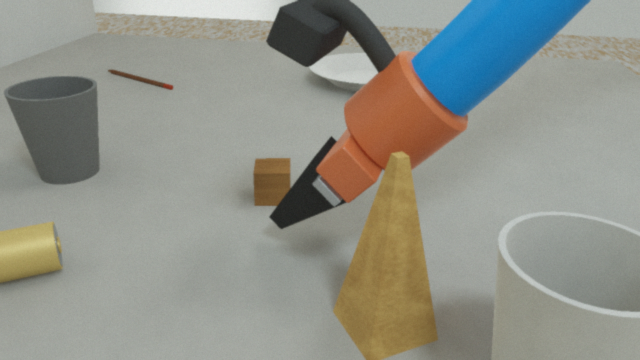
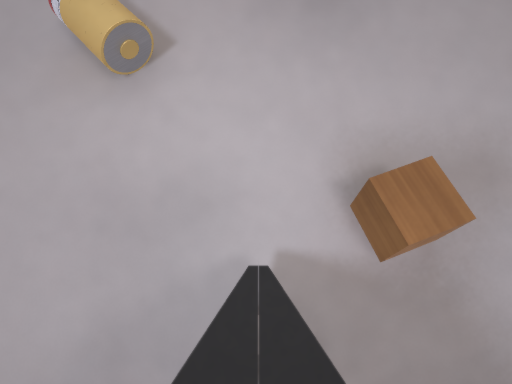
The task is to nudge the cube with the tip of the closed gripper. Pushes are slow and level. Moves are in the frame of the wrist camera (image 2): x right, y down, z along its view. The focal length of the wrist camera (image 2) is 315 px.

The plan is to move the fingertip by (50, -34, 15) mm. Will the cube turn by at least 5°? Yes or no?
Yes

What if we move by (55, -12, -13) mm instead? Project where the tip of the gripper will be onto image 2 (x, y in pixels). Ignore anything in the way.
(413, 254)

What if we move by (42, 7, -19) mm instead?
(383, 314)

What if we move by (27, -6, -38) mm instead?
(358, 295)

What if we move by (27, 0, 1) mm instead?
(326, 277)

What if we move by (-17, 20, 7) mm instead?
(216, 321)

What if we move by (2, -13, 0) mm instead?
(262, 245)
